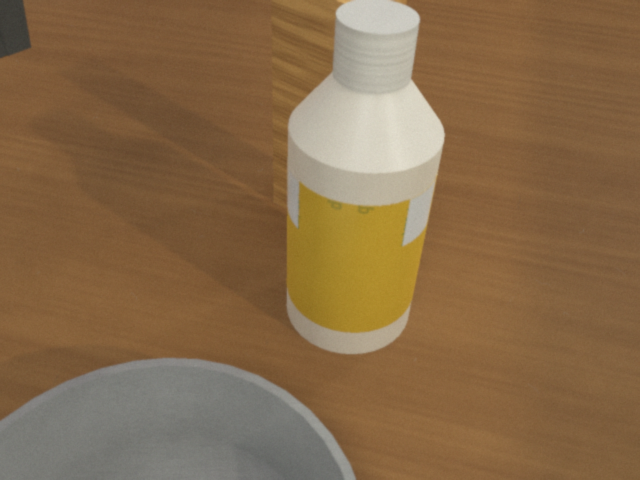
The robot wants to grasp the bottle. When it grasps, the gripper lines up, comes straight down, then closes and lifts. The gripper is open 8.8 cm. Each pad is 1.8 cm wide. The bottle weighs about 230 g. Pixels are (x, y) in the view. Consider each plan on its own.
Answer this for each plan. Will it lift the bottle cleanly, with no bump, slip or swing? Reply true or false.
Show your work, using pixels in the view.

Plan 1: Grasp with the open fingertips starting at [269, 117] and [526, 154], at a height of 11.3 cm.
Way in: clear.
The fingers overlap it by 3.1 cm from their tips.
They meet a corner or a slope.
That's too steep for friction to hold.
Answer: false

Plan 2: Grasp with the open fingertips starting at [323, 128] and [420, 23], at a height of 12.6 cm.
Way in: clear.
The fingers overlap it by 1.8 cm from their tips.
Width at the pads: 2.7 cm
Once gripped, the pads press on it head-on.
Weight: about 230 g
Center of mass: [357, 210], 0.3 cm horizontally from the middle of where it's gripped
The pads can hold that.
Answer: true

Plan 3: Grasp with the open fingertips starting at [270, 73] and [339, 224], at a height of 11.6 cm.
Way in: clear.
Between the pads: nothing. They close 0.7 cm to the side of it.
Answer: false

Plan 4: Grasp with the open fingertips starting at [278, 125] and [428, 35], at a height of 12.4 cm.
Way in: clear.
The fingers overlap it by 2.0 cm from their tips.
Width at the pads: 2.8 cm
Once gripped, the pads press on it head-on.
Weight: about 230 g
Center of mass: [357, 210], 0.0 cm horizontally from the middle of where it's gripped
The pads can hold that.
Answer: true

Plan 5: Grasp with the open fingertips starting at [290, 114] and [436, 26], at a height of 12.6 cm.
Way in: clear.
The fingers overlap it by 1.8 cm from their tips.
Width at the pads: 2.7 cm
Once gripped, the pads press on it head-on.
Weight: about 230 g
Center of mass: [357, 210], 0.0 cm horizontally from the middle of where it's gripped
The pads can hold that.
Answer: true

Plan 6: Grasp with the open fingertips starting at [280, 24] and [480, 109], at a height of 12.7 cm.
Way in: clear.
The fingers overlap it by 1.7 cm from their tips.
Width at the pads: 2.7 cm
Once gripped, the pads press on it head-on.
Weight: about 230 g
Center of mass: [357, 210], 0.1 cm horizontally from the middle of where it's gripped
The pads can hold that.
Answer: true
